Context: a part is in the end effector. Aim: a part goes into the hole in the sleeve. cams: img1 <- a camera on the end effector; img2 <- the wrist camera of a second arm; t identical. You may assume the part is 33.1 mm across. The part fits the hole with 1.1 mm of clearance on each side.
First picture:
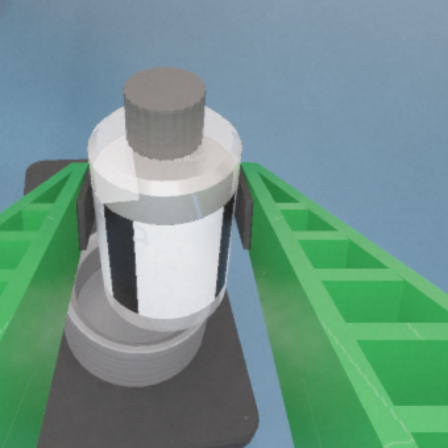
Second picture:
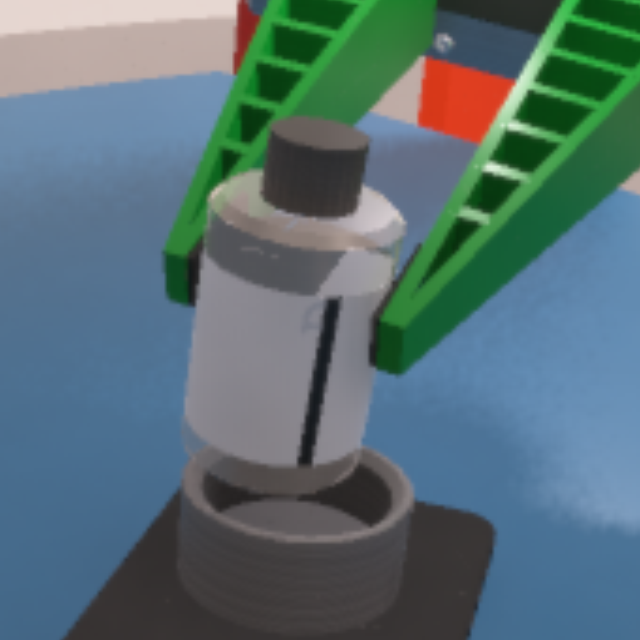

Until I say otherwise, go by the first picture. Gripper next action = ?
Tilt the part's tail end 5° to the right and 3° toward the viewer, pivoting on its lower end. Shift the part 7 mm to the left and 2 mm away from the viewer. Then guide it straight in.
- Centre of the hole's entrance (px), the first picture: (138, 280)
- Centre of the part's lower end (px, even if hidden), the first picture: (164, 281)
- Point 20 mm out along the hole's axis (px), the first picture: (142, 235)
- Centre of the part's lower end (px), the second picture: (269, 450)
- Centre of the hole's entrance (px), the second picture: (298, 480)
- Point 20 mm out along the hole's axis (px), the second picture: (308, 381)
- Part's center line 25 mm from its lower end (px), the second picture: (288, 332)
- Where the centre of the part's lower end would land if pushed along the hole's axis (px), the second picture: (267, 465)
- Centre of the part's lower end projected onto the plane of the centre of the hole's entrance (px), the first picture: (163, 288)
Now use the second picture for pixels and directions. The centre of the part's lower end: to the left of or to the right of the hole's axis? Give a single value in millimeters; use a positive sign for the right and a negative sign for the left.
-6
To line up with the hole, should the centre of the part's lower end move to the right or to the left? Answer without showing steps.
Right
